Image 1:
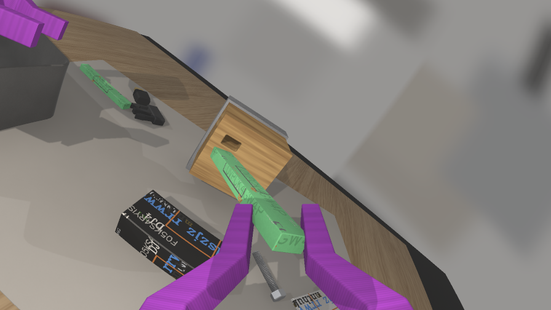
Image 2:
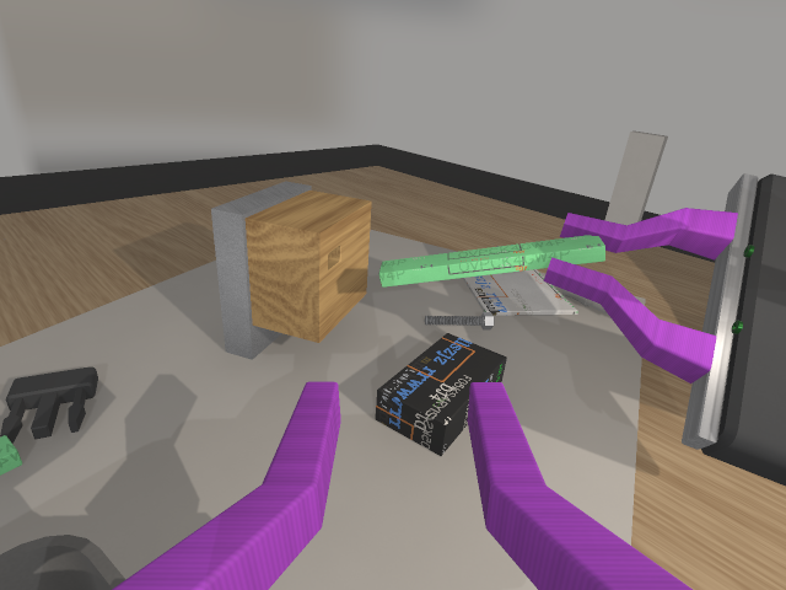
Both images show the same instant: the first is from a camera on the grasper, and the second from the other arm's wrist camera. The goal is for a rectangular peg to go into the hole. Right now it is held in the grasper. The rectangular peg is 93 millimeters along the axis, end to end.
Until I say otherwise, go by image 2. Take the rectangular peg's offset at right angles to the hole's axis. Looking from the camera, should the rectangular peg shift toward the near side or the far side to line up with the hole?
Far side
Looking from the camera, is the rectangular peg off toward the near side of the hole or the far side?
Near side
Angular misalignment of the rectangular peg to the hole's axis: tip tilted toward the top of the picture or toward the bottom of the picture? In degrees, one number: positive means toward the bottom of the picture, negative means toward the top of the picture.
19
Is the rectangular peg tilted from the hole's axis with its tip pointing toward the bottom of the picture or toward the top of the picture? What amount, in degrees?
Down, 19°
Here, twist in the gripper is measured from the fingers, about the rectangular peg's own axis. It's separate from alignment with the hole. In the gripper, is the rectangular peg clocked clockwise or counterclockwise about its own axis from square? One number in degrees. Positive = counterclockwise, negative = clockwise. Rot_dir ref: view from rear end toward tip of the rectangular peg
-29
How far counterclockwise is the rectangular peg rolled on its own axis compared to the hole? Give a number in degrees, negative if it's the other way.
6
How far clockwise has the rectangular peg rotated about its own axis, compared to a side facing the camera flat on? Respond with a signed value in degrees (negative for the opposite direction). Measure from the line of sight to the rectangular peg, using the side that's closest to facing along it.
-27
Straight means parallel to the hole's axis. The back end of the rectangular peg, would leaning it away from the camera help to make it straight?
No
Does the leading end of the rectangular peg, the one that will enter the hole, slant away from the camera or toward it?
toward
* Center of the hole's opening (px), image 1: (231, 143)
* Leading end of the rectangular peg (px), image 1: (220, 154)
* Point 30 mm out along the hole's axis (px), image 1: (228, 162)
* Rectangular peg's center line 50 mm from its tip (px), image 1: (246, 188)
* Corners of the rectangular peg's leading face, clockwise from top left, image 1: (214, 146), (231, 152), (226, 162), (209, 156)
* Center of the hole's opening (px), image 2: (334, 257)
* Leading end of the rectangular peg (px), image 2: (381, 274)
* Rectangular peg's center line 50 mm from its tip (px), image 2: (495, 260)
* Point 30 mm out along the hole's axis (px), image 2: (394, 270)
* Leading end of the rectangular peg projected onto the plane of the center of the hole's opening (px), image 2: (328, 262)
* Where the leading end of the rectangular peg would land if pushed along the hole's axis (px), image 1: (223, 139)
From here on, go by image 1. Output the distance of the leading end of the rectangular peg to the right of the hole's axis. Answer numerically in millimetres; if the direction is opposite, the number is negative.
-5.8
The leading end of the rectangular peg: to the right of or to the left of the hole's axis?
Left
